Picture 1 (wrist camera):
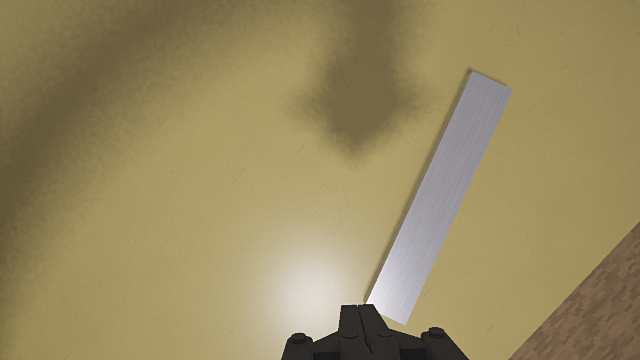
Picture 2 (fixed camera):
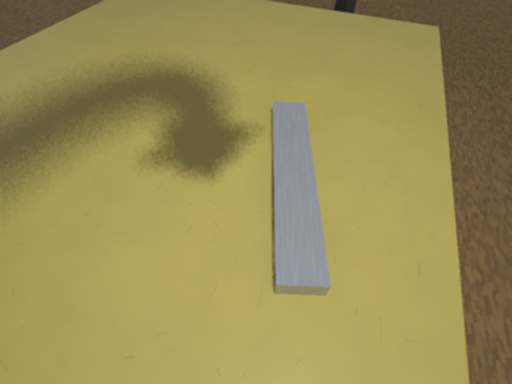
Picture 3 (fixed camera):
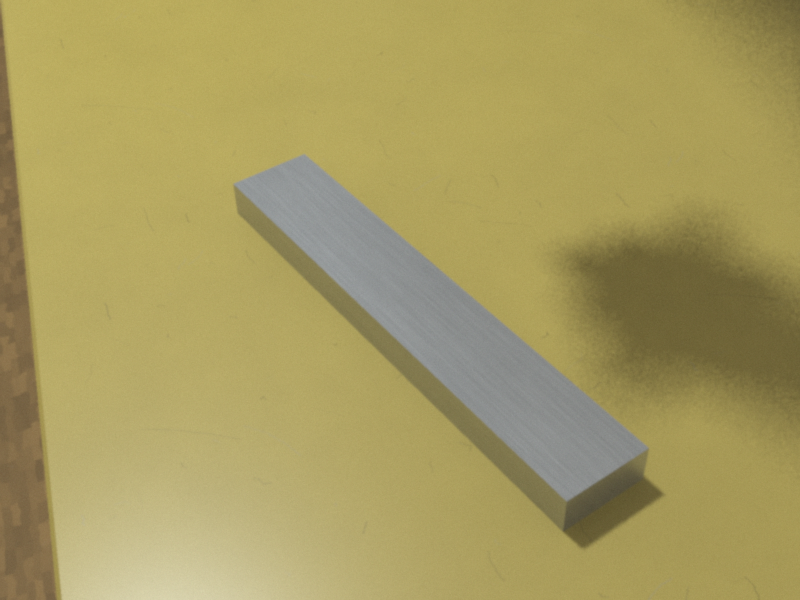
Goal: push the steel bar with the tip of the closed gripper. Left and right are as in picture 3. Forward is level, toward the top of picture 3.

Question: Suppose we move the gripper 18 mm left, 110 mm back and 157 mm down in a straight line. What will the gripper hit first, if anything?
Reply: Nothing
